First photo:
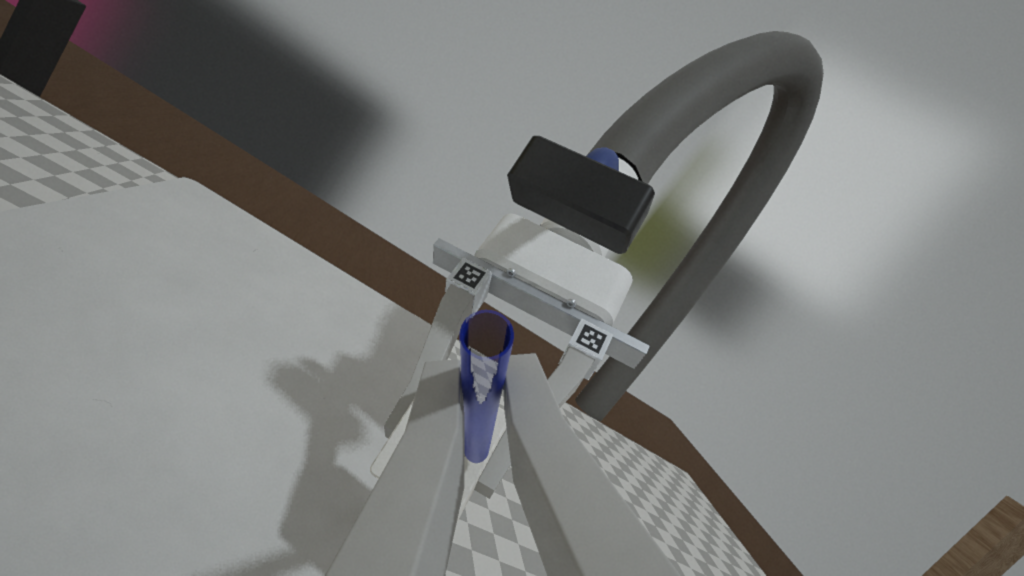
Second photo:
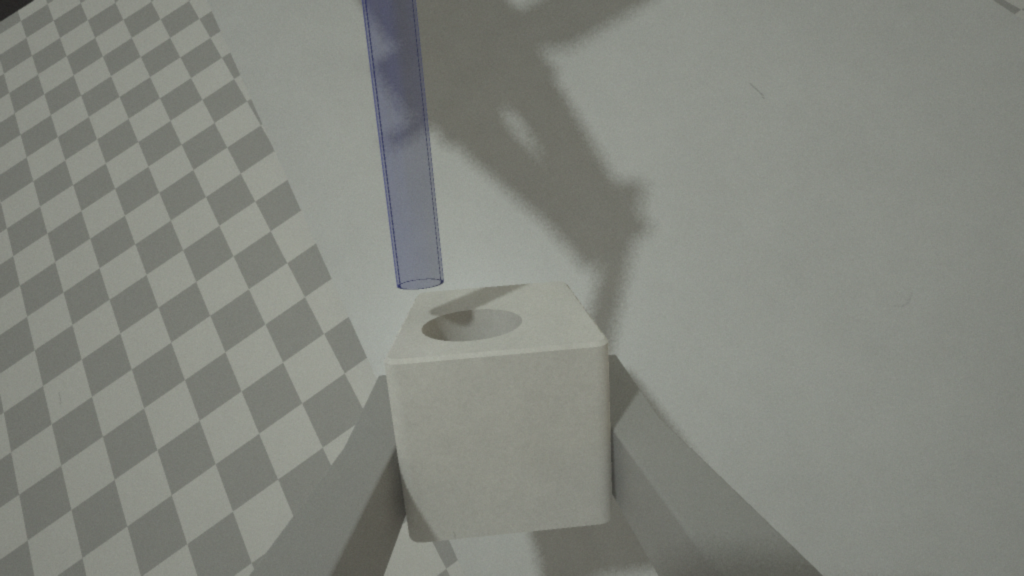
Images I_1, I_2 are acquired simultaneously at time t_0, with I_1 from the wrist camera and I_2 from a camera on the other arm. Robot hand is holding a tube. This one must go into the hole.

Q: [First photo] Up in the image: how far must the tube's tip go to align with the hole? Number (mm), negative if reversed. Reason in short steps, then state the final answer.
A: Tip at (476, 450), hole at (460, 431)
Gap along the axis ≈ 7.4 mm
Pushed straight in, it lands at (476, 453)
Its miss has a component of 22.0 px down in the image
Scale that way ≈ 2.74 px/mm
Offset = 22.0 / 2.74 = 8.0 mm
Answer: 8.0
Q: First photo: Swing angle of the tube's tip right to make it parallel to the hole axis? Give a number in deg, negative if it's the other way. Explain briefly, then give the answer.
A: Tip at (476, 450)
50 mm back along its center line: (479, 418)
If it were straight, that would be at (481, 418)
The difference has a component of 1.5 px left
At about 3.71 px/mm, that's 1.5 / 3.71 = 0.4 mm
Its rear end leans asin(0.4 / 50) = 0° that way
Answer: 0
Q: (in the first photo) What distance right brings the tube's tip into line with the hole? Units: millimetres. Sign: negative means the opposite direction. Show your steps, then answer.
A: Tip at (476, 450), hole at (460, 431)
Gap along the axis ≈ 7.4 mm
Pushed straight in, it lands at (476, 453)
Its miss has a component of 16.3 px right
Scale that way ≈ 2.67 px/mm
Offset = 16.3 / 2.67 = 6.1 mm
Answer: -6.1
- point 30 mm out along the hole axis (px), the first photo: (460, 412)
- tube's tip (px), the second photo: (420, 283)
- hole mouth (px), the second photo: (472, 323)
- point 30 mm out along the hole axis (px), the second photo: (456, 157)
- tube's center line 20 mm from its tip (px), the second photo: (408, 175)
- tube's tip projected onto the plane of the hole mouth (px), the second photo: (425, 321)
